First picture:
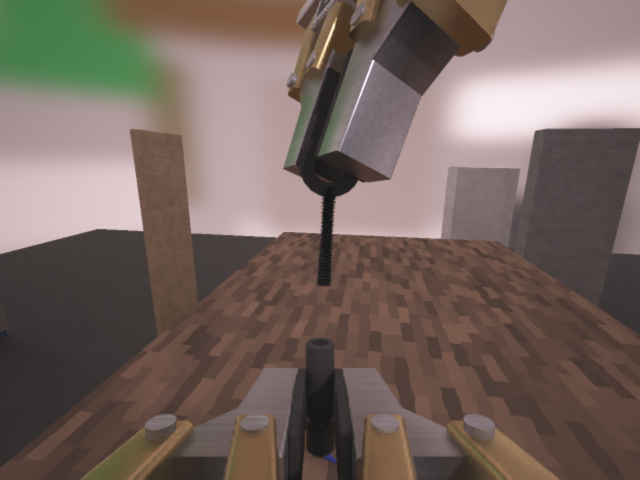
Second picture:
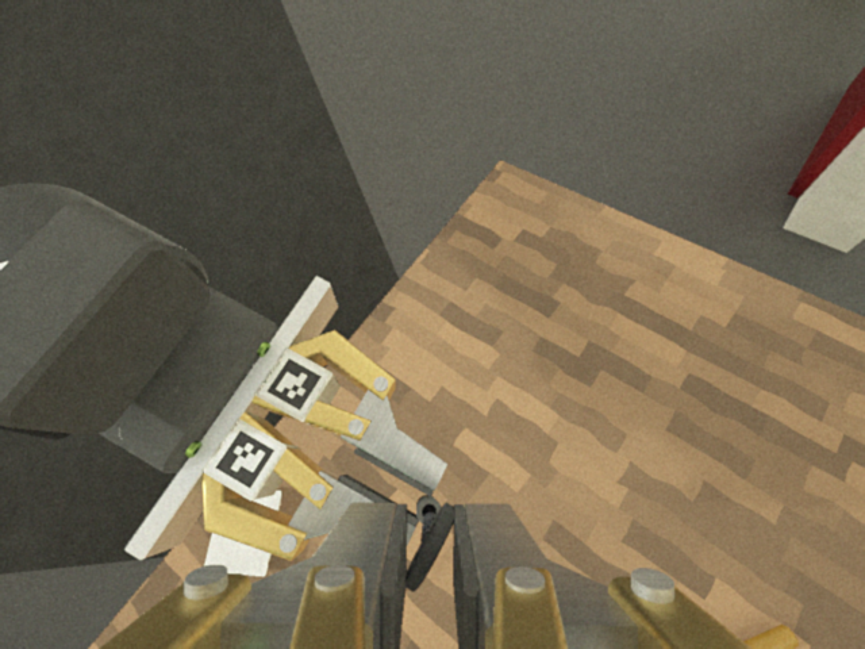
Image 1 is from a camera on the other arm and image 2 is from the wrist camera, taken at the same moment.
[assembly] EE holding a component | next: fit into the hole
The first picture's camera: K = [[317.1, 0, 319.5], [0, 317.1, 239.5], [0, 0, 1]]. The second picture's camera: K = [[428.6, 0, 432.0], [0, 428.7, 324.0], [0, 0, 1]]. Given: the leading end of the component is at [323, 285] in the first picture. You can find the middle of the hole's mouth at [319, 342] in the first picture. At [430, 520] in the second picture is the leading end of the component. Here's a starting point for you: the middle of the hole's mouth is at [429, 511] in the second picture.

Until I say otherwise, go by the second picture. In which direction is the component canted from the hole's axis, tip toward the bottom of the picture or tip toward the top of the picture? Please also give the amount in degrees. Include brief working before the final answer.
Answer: Tip at [430, 520]
30 mm back along its center line: [430, 545]
If it were straight, that would be at [436, 536]
The difference has a component of 9.0 px toward the bottom of the picture
At about 6.05 px/mm, that's 9.0 / 6.05 = 1.5 mm
Its tail end leans asin(1.5 / 30) = 3° that way, so its tip points toward the top of the picture
Final answer: 3° up
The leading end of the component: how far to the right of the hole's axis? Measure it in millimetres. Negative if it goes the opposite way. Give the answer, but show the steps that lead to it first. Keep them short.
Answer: Tip at [430, 520], hole at [429, 511]
Gap along the axis ≈ 14.7 mm
Pushed straight in, it lands at [428, 516]
Its miss has a component of 0.5 px to the left
Scale that way ≈ 3.53 px/mm
Offset = 0.5 / 3.53 = 0.1 mm
Final answer: -0.1
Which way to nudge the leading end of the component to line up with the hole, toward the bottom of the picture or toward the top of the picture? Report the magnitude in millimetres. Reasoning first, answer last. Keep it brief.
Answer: Tip at [430, 520], hole at [429, 511]
Gap along the axis ≈ 14.7 mm
Pushed straight in, it lands at [428, 516]
Its miss has a component of 4.2 px toward the bottom of the picture
Scale that way ≈ 3.86 px/mm
Offset = 4.2 / 3.86 = 1.1 mm
Final answer: 1.1 mm up
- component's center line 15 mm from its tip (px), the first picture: [327, 226]
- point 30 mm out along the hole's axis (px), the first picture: [319, 225]
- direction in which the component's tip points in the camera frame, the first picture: [-0.06, 1.00, 0.06]
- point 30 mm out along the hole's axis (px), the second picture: [433, 522]
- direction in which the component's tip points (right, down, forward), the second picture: [0.00, 0.29, 0.96]
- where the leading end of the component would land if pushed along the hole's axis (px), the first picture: [323, 341]
